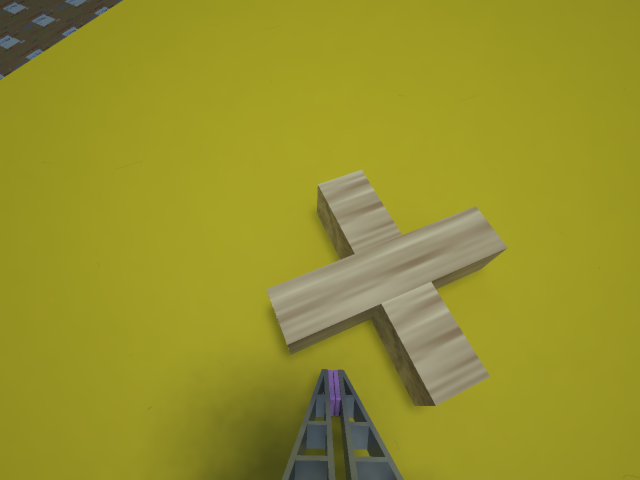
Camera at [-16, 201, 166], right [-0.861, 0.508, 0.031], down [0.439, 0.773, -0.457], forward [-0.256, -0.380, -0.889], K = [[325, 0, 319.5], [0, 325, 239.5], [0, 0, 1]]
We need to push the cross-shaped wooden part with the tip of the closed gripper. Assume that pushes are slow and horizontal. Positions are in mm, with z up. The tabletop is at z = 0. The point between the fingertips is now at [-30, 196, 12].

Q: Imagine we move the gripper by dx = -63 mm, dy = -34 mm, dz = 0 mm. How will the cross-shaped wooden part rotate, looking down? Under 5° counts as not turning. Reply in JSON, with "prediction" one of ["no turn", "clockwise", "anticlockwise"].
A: {"prediction": "no turn"}

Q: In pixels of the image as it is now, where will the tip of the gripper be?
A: [400, 252]
